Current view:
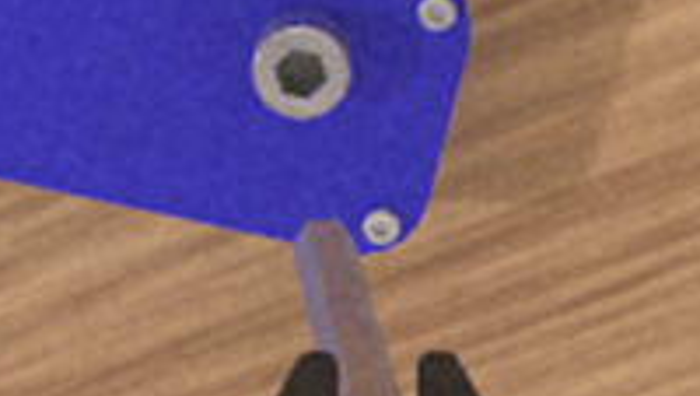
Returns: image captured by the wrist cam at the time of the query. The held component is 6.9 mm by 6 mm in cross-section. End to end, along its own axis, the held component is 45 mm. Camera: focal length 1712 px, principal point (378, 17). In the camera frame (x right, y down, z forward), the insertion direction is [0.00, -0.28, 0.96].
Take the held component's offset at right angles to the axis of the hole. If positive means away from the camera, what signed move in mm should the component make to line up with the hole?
-6.8 mm
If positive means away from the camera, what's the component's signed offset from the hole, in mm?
+6.8 mm
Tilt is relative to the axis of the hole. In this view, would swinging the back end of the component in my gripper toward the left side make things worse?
No
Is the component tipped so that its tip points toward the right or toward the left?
Its tip points toward the left.
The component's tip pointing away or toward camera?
toward
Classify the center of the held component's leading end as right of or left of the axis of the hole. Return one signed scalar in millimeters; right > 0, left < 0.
+4.5
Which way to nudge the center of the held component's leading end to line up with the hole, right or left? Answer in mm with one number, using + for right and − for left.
-4.5
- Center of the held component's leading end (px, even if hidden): (322, 243)
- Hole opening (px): (300, 74)
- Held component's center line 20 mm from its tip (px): (347, 333)
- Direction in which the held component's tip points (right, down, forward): [-0.15, -0.32, 0.94]
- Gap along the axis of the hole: 36.9 mm
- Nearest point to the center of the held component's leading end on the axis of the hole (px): (286, 181)
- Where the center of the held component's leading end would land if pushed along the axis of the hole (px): (331, 127)
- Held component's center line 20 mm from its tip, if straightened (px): (317, 326)
